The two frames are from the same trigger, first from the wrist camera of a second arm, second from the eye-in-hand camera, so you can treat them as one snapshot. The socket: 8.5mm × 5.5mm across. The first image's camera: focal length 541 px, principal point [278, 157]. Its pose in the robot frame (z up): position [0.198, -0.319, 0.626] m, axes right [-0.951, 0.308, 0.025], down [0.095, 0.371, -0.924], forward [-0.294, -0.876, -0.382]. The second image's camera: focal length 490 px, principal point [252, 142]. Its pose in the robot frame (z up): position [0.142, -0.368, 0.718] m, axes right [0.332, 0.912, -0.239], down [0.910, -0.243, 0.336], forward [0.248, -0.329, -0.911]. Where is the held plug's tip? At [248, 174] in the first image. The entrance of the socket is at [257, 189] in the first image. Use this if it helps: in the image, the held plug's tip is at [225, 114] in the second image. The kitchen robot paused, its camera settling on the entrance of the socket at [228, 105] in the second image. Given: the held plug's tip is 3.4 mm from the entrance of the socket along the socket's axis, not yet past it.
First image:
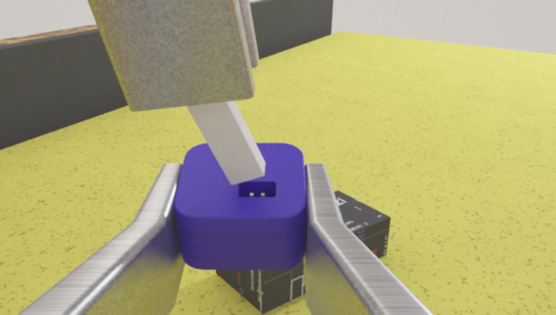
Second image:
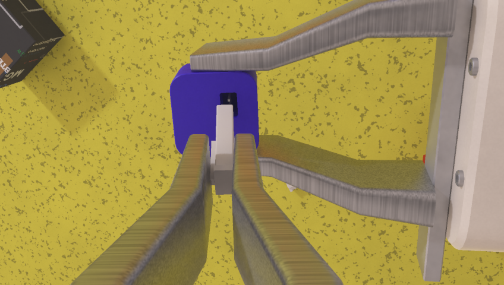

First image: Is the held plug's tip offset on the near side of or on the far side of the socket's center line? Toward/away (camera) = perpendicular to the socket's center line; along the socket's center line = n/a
far side
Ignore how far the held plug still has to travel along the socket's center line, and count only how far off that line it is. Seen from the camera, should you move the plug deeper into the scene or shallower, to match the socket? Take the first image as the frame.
Shallower
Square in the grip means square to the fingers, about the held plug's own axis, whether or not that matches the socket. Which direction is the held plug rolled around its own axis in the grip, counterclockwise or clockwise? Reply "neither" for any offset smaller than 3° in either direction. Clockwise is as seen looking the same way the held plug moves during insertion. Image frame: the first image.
neither
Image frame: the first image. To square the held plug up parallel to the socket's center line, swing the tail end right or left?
right
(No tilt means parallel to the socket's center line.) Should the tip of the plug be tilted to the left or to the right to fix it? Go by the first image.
The tip should be tilted to the left.
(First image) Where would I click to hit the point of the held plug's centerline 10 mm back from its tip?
[230, 139]
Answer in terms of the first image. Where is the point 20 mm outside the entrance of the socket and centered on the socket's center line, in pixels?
[254, 112]
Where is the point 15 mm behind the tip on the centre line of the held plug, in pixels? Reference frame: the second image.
[225, 146]
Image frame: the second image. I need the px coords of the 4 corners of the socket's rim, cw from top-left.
[219, 93], [236, 92], [238, 117], [221, 118]
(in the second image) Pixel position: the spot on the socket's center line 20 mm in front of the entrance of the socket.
[225, 126]
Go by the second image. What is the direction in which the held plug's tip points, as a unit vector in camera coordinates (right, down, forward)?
[-0.04, -0.67, 0.74]
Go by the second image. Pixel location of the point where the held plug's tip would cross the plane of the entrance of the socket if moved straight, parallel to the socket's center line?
[225, 111]
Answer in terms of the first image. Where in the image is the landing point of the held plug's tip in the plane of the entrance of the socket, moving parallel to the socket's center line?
[249, 186]
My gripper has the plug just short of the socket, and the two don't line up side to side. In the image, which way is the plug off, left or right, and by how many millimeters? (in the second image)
Left, 0.7 mm
